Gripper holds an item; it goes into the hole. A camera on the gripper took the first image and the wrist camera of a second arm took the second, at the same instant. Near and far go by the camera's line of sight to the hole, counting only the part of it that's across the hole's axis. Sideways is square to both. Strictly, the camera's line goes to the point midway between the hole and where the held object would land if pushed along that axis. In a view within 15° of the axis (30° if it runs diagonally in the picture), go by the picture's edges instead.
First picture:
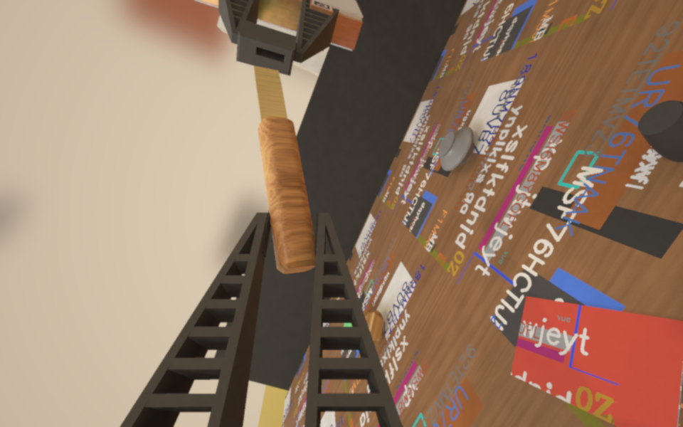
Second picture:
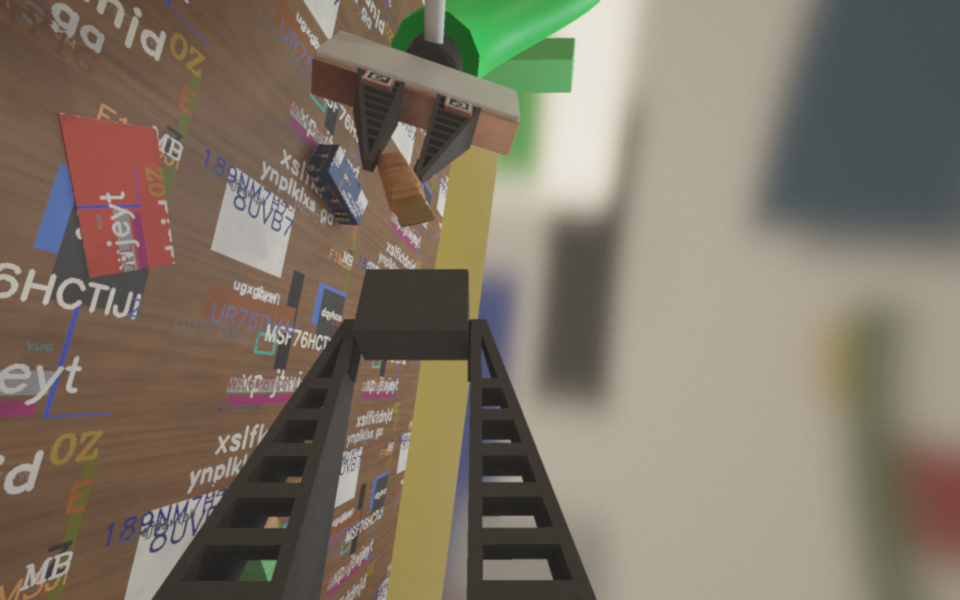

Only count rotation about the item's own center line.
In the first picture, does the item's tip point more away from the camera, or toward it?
Away
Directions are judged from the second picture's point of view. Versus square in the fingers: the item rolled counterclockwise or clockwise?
Counterclockwise
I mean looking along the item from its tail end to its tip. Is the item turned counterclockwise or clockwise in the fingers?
Clockwise
